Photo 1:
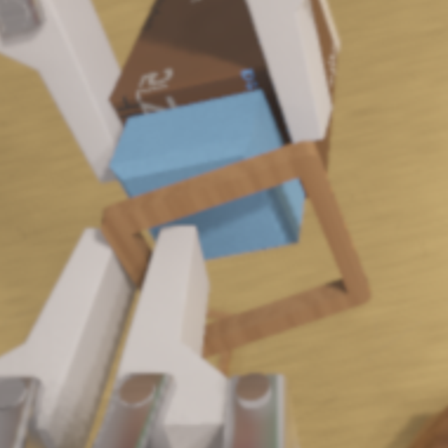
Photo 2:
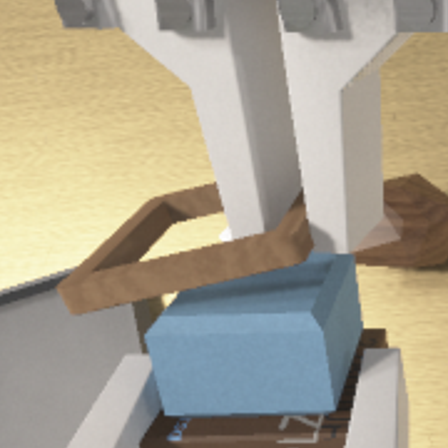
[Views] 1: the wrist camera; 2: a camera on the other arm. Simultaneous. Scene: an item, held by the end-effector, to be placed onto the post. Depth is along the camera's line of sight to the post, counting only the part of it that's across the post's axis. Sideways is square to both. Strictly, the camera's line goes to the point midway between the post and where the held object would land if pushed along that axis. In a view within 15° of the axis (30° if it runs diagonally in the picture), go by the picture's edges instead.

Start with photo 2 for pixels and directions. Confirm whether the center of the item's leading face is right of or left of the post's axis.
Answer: left

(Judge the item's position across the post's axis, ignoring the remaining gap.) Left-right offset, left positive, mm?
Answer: 3 mm

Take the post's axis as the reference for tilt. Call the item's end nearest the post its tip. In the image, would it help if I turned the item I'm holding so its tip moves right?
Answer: No

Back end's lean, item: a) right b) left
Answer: b

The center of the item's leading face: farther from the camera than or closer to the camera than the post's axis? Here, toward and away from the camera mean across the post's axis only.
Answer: farther

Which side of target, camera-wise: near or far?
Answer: Far.

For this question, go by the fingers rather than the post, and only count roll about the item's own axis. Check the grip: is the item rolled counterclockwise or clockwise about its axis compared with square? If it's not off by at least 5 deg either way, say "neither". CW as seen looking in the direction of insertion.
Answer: counterclockwise
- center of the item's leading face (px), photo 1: (245, 248)
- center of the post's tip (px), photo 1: (206, 213)
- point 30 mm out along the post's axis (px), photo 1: (171, 350)
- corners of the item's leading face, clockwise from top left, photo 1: (98, 207), (311, 136), (369, 284), (187, 346)
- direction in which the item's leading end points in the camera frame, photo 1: [-0.22, -0.57, 0.79]
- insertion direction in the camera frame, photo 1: [-0.02, -0.63, 0.78]
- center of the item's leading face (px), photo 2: (224, 239)
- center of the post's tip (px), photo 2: (256, 280)
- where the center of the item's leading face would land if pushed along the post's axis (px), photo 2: (229, 265)
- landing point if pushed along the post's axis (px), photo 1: (248, 230)

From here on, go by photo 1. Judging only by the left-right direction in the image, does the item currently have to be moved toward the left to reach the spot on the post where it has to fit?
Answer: Yes

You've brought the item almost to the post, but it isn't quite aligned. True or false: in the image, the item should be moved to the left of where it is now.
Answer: True
